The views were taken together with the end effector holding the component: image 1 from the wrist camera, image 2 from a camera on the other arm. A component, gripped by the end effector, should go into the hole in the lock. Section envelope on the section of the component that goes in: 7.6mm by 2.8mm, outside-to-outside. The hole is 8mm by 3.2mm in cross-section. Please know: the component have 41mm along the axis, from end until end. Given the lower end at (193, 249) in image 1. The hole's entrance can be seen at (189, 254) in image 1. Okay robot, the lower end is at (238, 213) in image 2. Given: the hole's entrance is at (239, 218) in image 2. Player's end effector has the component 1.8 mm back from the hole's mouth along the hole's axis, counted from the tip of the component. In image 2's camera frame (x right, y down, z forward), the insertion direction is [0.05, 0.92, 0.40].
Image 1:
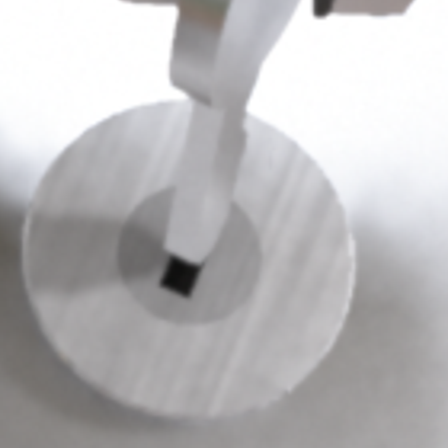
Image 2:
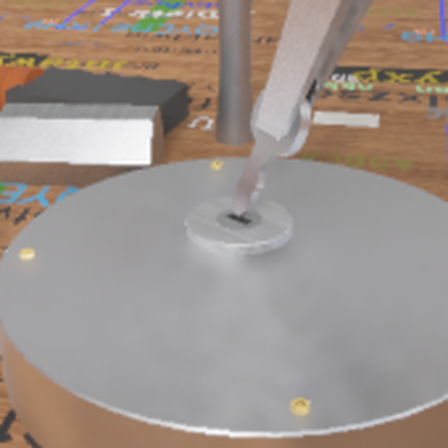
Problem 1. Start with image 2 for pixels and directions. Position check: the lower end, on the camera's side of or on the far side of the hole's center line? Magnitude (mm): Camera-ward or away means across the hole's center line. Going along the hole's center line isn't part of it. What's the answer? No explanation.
0 mm
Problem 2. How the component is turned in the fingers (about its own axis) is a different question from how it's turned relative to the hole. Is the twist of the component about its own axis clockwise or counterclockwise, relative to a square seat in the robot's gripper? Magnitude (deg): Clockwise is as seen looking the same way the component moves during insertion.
clockwise, 28.9 degrees
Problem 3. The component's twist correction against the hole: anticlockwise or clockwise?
The twist correction is anticlockwise.
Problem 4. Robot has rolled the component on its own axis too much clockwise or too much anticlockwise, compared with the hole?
clockwise
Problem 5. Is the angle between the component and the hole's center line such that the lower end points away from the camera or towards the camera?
away
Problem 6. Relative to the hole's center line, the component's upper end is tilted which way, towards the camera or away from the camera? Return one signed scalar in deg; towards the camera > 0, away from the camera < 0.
3.0
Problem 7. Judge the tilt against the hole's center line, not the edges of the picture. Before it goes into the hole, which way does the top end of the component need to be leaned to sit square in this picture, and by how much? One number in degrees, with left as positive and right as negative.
21.1°
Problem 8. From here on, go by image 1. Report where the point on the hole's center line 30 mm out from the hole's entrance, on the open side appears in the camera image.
(281, 127)
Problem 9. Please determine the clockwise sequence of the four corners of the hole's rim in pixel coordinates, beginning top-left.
(189, 210), (221, 223), (189, 299), (157, 286)
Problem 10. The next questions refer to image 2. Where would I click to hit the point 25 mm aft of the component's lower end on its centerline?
(270, 141)
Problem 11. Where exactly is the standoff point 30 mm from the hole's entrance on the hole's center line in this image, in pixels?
(238, 124)
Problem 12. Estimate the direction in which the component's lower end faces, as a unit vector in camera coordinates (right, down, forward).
[-0.31, 0.83, 0.46]
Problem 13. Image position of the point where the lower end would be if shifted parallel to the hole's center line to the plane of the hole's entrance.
(239, 218)
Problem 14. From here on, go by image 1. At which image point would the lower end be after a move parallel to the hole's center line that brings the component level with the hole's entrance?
(189, 255)
